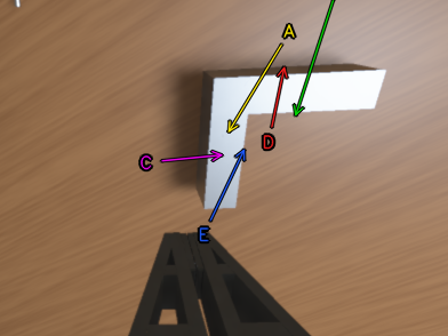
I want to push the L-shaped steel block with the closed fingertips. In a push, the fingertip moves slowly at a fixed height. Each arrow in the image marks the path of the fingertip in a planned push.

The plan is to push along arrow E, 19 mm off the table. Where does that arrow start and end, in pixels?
From [210, 220] to [243, 150]

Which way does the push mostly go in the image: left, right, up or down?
up

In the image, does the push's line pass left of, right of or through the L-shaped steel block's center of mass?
Through it

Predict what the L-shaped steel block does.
It slides along with almost no turn.
